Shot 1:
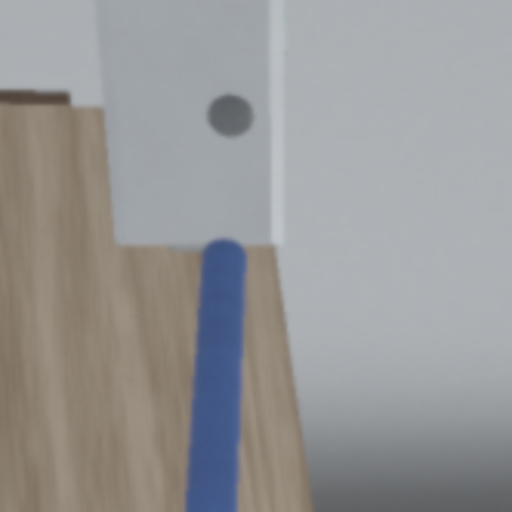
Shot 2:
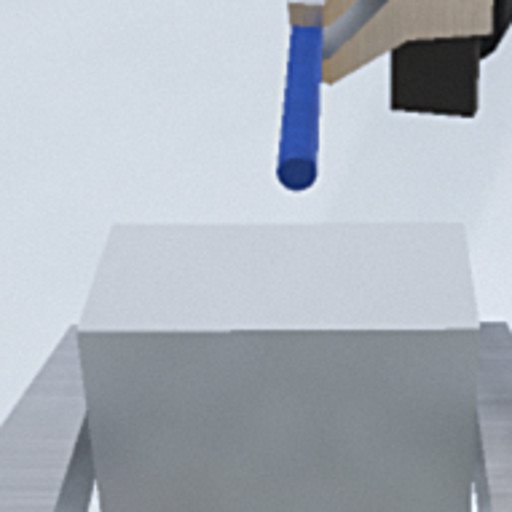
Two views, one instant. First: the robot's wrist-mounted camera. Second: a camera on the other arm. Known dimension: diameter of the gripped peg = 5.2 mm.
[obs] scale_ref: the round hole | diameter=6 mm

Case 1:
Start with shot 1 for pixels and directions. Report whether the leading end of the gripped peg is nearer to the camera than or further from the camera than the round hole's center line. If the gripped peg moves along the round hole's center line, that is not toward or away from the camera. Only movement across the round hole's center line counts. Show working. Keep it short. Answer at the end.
Shot 1: tip at (224, 255), round hole at (230, 116)
Shot 2: tip at (296, 173), round hole at (306, 272)
Let g be the gap along the axis, d the offset away from shot 1's camera, and s the offset to the right in shot 1
s ≈ 0.1 mm
In shot 1 it looks 15.4 mm out along the axis: 0.51 g + 0.86 d = 15.4
In shot 2 it looks -1.9 mm across the axis (right is positive): -0.99 d - 0.14 s = -1.9
Solving: g = 27.0 mm, d = 1.9 mm
Answer: Further
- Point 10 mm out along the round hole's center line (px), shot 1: (228, 159)
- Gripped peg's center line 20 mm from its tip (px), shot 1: (218, 364)
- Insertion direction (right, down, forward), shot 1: [0.00, -0.75, 0.66]
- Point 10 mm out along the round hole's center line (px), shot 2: (308, 232)
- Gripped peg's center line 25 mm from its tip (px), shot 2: (301, 103)
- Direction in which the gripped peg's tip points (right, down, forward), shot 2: [0.01, 0.54, -0.84]
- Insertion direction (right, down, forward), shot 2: [0.01, 0.54, -0.84]
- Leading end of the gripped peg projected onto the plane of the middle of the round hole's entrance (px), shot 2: (288, 273)
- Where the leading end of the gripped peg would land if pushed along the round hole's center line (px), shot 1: (230, 129)
